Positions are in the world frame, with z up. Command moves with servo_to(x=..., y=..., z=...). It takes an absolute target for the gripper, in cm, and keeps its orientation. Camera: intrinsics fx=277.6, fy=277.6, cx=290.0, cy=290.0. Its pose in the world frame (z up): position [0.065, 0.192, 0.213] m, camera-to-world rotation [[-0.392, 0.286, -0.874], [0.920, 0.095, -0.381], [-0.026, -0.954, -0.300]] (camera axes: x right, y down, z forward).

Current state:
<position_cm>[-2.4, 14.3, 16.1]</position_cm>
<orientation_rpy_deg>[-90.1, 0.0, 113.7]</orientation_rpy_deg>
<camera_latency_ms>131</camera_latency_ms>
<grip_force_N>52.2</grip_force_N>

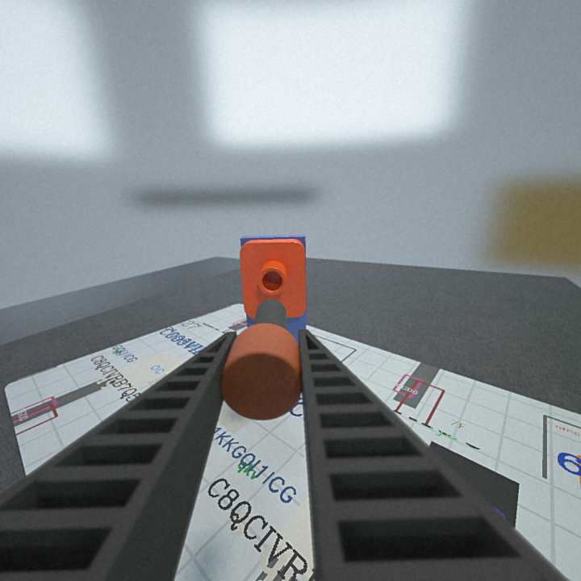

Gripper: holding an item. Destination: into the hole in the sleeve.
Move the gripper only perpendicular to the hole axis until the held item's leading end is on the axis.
servo_to(x=-2.2, y=13.9, z=15.5)
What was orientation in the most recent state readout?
[-90.1, 0.0, 113.7]
